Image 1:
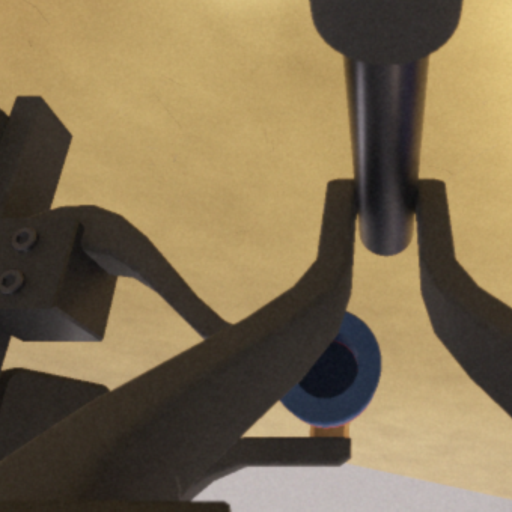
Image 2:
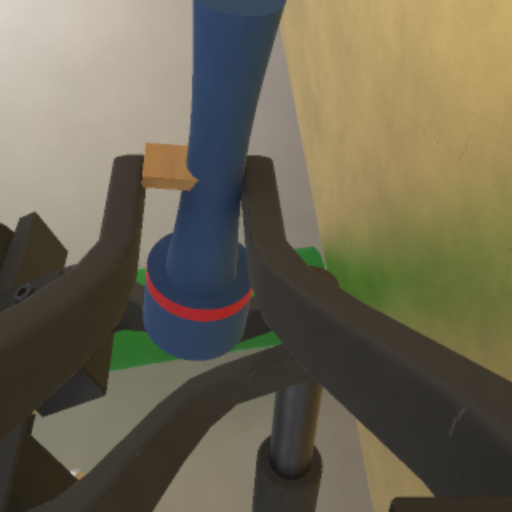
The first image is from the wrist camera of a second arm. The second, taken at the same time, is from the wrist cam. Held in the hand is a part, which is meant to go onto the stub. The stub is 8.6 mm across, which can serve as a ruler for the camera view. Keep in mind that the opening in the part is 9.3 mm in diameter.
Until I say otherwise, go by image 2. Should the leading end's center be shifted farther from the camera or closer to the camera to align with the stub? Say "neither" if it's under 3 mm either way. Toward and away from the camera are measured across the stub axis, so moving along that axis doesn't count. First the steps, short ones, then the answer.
Image 2: leading end at [194, 318], stub at [313, 283]
Image 1: leading end at [326, 363], stub at [386, 230]
Let g be the gap along the axis, d the offset away from image 2's camera, and s the offset to the right in image 2
s ≈ -18.6 mm
In image 2 it looks -8.2 mm out along the axis: 0.72 g + 0.69 d + 0.08 s = -8.2
In image 1 it looks -8.5 mm across the axis (right is positive): 0.99 d - 0.13 s = -8.5
Solving: g = 1.2 mm, d = -11.0 mm
So: Farther
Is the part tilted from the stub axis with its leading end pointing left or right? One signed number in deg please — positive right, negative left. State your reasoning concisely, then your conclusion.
Leading end at [194, 318]
50 mm back along its center line: [234, 29]
If it were straight, that would be at [196, 17]
The difference has a component of 39.7 px right
At about 8.63 px/mm, that's 39.7 / 8.63 = 4.6 mm
Its rear end leans asin(4.6 / 50) = 5° that way, so its leading end points left
So: -5
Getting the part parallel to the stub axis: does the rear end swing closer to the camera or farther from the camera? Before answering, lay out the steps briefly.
If it were straight, the part would be seen about 42° from end-on
It's seen about 40° from end-on
Its rear end leans 42 - 40 = 2° closer to the camera, so its leading end points farther from the camera
So: Farther
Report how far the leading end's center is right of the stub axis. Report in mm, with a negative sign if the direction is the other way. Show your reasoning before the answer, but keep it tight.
Leading end at [194, 318], stub at [313, 283]
Gap along the axis ≈ 1.2 mm
Pushed straight on, it lands at [194, 323]
Its miss has a component of 115.7 px left
Scale that way ≈ 6.21 px/mm
Offset = 115.7 / 6.21 = 18.6 mm
So: -18.6
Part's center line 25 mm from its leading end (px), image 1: [330, 382]
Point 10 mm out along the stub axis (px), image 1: [386, 254]
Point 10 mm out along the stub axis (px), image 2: [319, 238]
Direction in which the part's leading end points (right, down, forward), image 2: [-0.10, 0.83, 0.56]
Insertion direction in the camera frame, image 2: [-0.01, 0.86, 0.52]
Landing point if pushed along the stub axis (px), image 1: [325, 361]
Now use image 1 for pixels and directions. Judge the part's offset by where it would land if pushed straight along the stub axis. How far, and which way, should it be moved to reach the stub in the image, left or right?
11.3 mm right
